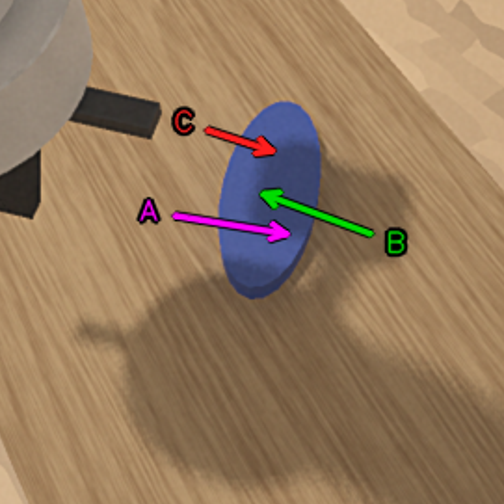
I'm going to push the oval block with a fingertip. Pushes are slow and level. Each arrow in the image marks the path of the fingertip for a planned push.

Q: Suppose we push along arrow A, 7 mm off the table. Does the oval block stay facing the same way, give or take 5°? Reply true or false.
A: false
